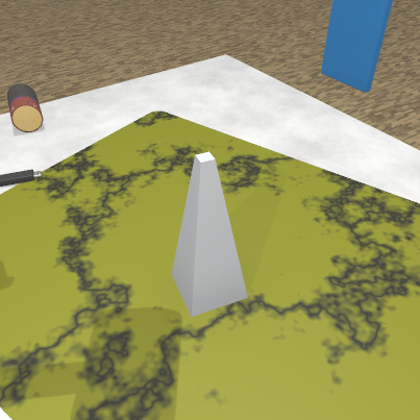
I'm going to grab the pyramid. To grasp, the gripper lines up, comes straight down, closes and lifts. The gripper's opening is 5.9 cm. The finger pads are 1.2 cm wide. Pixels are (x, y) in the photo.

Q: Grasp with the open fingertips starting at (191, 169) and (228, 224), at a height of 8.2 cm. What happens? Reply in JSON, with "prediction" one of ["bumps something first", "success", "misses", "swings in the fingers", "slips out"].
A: {"prediction": "success"}
